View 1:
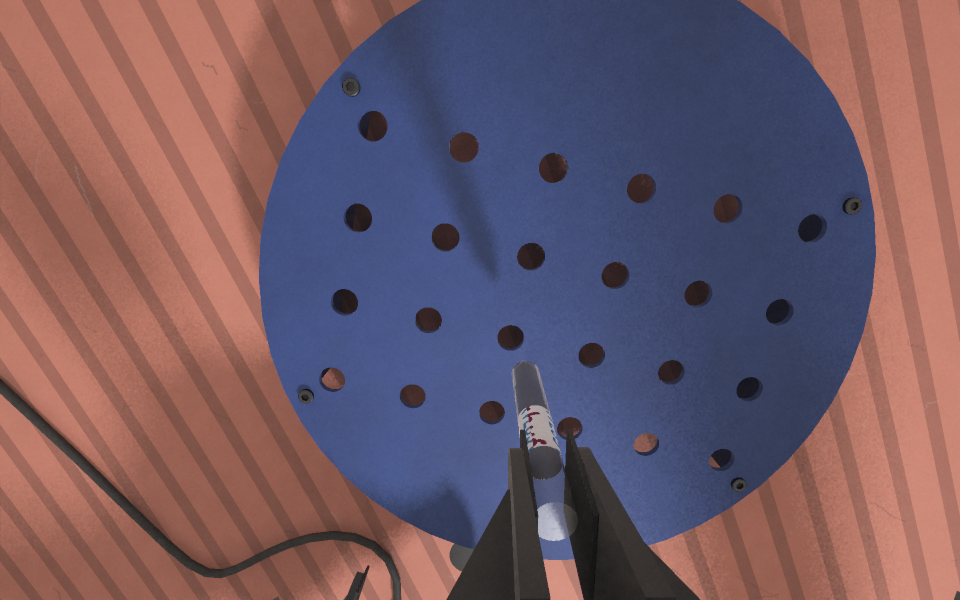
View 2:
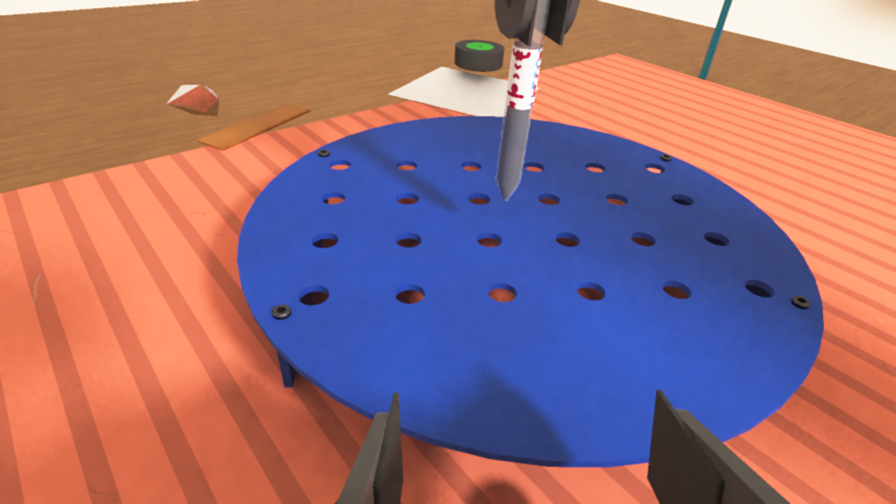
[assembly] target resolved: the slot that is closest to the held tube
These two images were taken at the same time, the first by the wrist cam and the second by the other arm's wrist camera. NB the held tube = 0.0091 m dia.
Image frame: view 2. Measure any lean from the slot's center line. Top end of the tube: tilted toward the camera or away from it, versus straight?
Toward
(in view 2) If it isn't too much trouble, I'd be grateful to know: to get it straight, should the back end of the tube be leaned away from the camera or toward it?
Away
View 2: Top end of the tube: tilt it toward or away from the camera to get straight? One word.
away
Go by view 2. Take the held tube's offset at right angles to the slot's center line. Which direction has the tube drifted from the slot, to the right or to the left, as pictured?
It has drifted to the right.
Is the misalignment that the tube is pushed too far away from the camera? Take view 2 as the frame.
No
